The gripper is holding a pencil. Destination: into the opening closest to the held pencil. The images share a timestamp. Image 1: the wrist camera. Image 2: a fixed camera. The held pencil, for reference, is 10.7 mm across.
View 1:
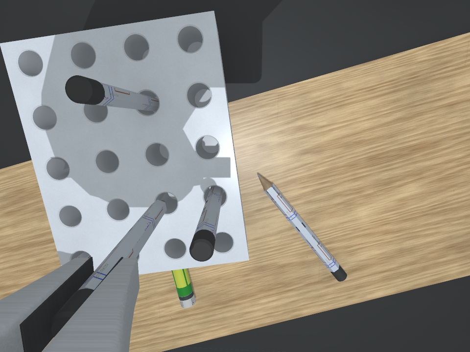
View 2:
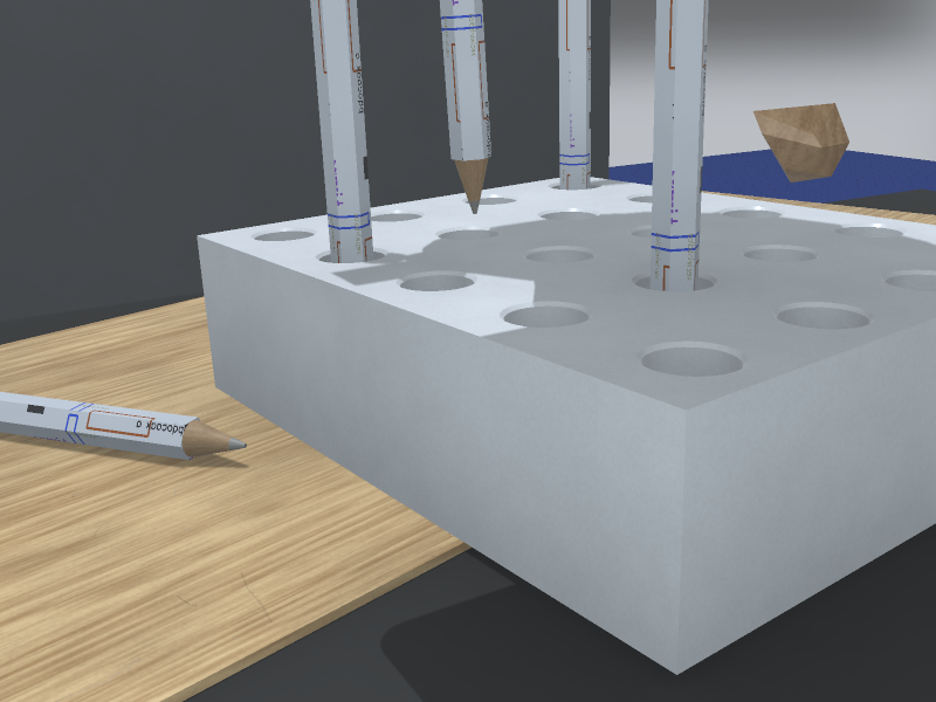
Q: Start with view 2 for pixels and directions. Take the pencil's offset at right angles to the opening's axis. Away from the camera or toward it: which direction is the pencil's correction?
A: Away from the camera.
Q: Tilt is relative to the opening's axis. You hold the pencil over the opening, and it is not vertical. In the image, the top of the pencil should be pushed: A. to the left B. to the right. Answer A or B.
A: B
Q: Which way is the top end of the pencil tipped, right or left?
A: It's tipped left.
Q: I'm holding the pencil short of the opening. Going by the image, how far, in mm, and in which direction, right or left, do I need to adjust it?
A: 1.9 mm, left
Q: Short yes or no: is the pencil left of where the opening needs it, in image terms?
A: No
